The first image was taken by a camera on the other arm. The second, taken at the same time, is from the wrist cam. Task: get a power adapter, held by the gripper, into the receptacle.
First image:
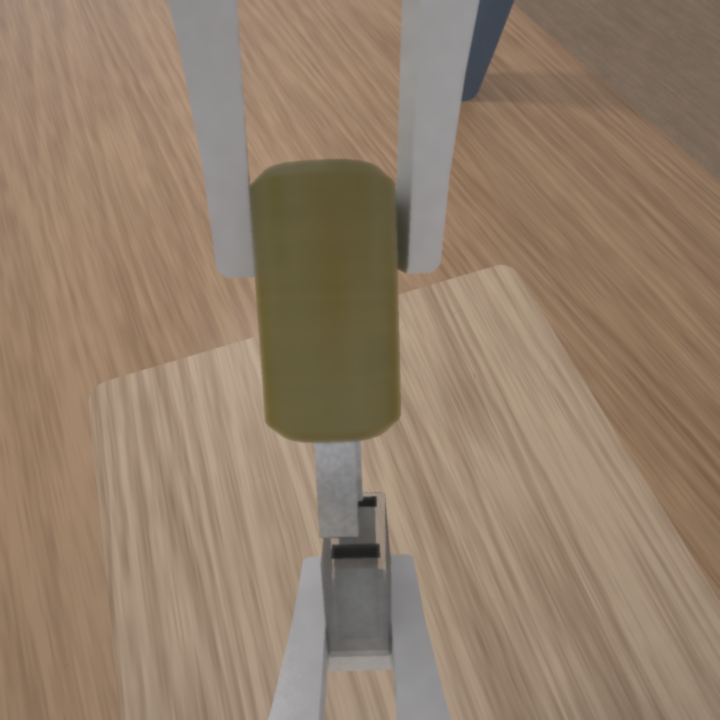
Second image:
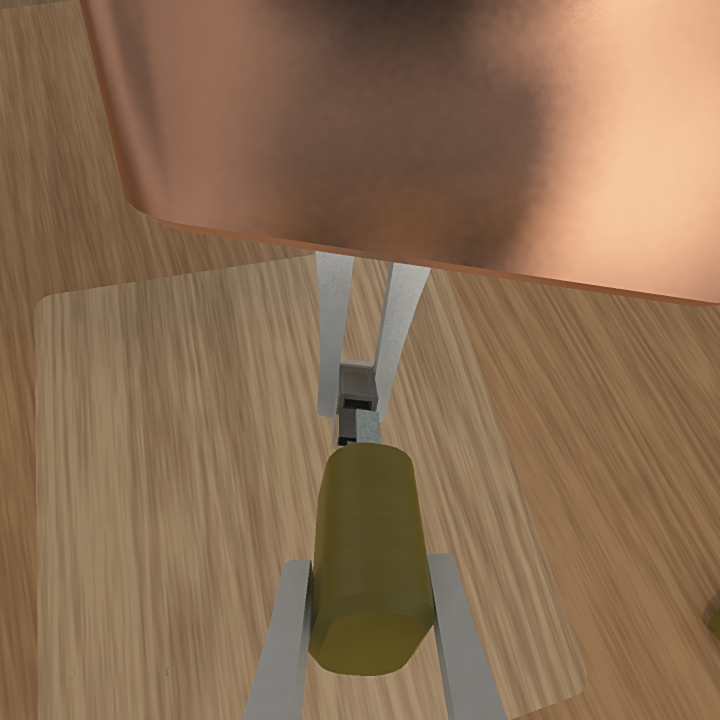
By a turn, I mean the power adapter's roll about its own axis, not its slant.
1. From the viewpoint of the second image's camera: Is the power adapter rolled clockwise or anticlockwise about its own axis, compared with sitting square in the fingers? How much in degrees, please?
Clockwise, 15 degrees
